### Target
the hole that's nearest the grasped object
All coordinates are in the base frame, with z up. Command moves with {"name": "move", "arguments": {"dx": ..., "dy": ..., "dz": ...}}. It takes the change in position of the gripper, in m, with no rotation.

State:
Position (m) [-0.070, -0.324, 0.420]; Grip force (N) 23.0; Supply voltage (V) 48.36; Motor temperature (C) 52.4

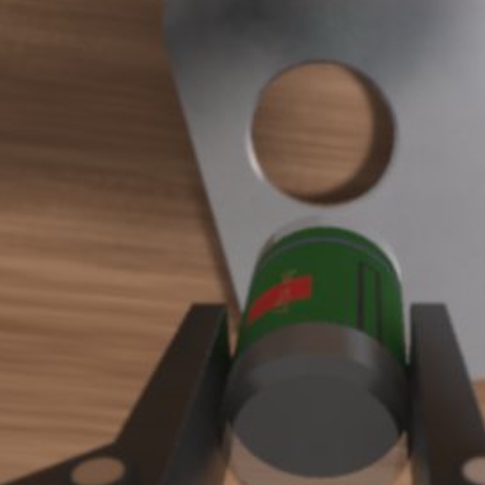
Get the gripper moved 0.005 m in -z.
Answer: {"name": "move", "arguments": {"dx": 0.000, "dy": 0.000, "dz": -0.005}}
